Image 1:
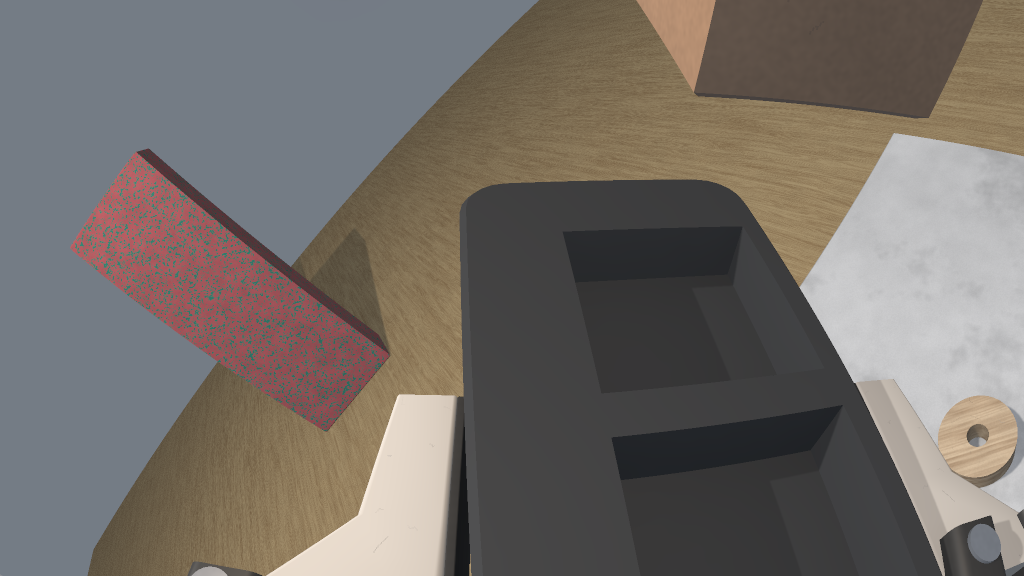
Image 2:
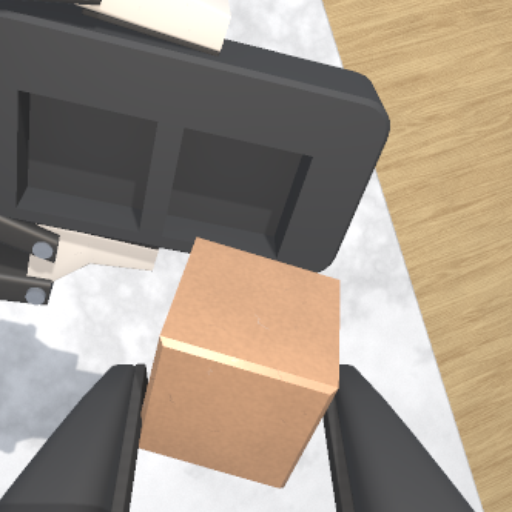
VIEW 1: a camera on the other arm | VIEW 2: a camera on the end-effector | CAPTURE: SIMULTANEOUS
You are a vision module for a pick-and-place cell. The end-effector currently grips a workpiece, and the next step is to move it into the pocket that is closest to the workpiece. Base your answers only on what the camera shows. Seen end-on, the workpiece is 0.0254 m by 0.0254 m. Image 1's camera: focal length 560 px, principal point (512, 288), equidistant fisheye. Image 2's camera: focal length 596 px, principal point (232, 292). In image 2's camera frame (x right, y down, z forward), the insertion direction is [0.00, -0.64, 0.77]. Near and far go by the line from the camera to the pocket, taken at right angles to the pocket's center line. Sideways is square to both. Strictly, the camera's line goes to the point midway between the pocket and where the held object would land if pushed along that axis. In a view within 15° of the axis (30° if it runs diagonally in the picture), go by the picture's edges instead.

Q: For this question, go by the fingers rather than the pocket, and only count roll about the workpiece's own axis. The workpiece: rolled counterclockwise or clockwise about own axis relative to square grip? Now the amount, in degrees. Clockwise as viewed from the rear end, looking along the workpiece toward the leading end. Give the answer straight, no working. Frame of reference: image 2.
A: clockwise, 14°
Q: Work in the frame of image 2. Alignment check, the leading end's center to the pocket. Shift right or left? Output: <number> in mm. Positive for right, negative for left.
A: -2.7
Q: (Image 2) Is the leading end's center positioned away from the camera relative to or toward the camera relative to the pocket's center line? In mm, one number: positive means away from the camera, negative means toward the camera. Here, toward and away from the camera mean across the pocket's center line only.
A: 5.2
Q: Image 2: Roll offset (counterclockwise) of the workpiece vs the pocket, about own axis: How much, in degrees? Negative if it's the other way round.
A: -1
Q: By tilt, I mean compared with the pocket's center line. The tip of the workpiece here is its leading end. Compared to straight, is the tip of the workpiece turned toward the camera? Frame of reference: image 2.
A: No
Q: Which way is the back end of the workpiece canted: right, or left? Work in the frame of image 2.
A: It's canted left.
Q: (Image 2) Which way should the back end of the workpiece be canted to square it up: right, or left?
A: It should be canted right.
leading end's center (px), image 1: (766, 40)
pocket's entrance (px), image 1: (687, 294)
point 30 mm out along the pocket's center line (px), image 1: (744, 60)
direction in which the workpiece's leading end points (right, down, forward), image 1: [-0.02, 0.62, 0.78]
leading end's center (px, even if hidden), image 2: (249, 310)
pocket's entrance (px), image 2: (234, 198)
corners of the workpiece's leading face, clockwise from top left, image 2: (201, 239), (333, 279), (291, 370), (175, 336)
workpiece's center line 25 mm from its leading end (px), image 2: (228, 413)
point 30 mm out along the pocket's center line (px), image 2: (234, 284)
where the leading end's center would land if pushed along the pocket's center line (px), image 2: (246, 218)
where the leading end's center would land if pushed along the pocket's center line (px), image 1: (708, 272)
